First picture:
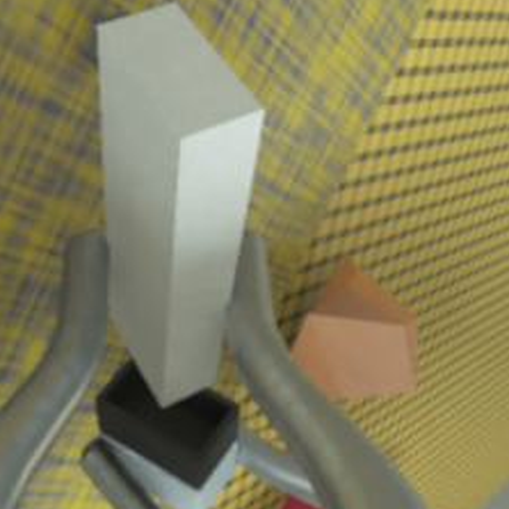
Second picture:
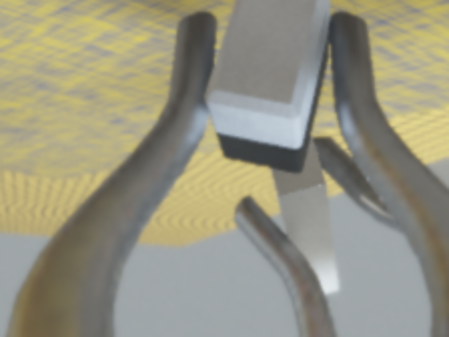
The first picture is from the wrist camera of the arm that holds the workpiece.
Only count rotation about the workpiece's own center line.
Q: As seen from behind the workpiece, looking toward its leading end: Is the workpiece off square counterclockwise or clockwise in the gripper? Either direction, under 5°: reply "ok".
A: counterclockwise
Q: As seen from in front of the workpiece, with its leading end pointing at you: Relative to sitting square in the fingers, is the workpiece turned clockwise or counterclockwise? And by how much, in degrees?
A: clockwise, 27°
